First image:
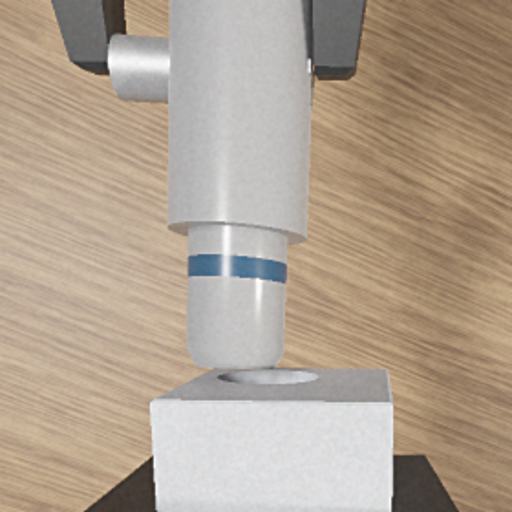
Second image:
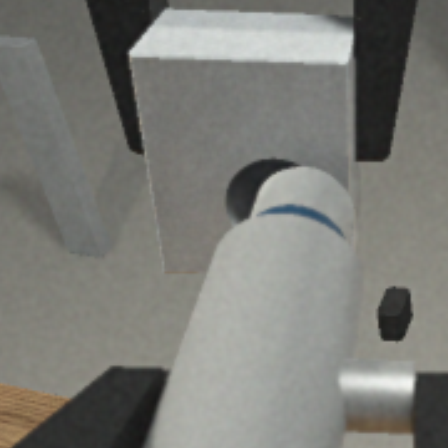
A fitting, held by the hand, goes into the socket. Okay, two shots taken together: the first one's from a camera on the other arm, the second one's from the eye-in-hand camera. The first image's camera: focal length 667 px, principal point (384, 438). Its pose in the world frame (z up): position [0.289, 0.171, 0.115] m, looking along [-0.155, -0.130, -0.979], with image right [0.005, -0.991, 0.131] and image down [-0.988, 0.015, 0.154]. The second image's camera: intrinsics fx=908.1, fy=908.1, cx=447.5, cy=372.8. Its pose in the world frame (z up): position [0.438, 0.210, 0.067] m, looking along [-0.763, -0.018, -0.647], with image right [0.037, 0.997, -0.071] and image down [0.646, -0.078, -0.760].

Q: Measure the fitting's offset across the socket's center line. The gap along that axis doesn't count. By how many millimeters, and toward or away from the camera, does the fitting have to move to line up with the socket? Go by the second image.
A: 3.8 mm away from the camera.
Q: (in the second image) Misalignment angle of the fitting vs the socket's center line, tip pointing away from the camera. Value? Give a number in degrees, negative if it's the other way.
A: -6
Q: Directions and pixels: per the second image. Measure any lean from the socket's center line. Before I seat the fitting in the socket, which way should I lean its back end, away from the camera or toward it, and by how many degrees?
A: Toward the camera, by 6 degrees.
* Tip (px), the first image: (235, 367)
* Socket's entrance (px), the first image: (268, 376)
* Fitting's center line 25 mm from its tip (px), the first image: (238, 236)
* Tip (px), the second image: (307, 202)
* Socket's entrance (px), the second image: (277, 207)
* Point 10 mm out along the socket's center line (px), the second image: (271, 230)
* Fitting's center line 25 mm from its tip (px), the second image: (289, 277)
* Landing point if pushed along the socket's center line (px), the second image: (308, 197)
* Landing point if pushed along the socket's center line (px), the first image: (235, 377)
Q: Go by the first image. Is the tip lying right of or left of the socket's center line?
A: Left
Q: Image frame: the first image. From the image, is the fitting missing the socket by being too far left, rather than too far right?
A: Yes
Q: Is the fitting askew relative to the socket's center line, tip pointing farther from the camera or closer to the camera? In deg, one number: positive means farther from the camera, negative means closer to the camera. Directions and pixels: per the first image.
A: -5
